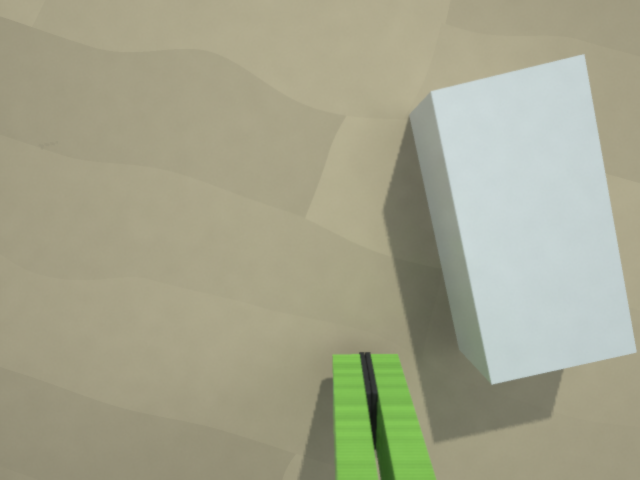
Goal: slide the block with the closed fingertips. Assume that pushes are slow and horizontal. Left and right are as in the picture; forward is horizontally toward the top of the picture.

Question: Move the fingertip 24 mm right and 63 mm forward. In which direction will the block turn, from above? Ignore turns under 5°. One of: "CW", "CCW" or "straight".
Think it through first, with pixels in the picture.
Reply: The push goes from (364, 377) to (462, 129).
In the picture, it goes mostly up.
The center of mass is at (512, 222). Projected to the push's height, it's at (503, 222).
The push's line passes left of the center of mass.
Pushing up, left of the center of mass, turns it clockwise.
Answer: CW

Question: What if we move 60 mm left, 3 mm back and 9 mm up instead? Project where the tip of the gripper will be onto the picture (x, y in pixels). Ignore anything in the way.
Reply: (117, 403)
